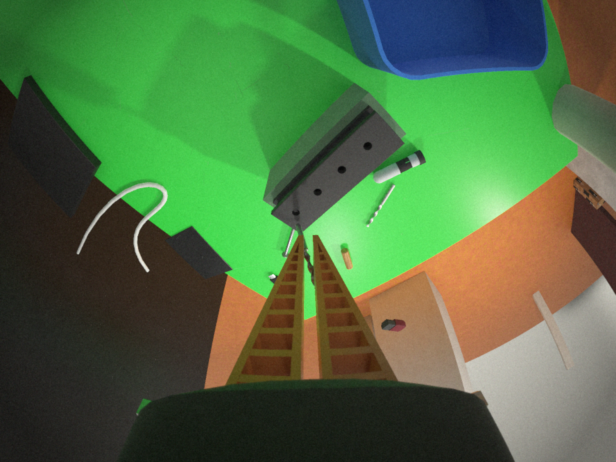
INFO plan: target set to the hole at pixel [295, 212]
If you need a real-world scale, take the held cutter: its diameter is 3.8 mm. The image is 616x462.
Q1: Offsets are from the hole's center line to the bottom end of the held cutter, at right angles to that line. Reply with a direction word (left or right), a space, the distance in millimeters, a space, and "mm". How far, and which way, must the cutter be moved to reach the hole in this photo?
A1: left 1.9 mm
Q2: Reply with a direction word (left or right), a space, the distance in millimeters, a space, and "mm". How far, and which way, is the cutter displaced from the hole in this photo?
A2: right 1.9 mm
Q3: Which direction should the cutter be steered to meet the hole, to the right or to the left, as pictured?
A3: It should be steered to the left.
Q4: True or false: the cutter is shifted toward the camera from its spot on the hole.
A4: False
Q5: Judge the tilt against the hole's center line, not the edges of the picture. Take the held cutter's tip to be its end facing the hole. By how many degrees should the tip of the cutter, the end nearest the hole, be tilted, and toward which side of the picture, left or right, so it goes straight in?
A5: 11° to the right
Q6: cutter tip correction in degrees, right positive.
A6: 11
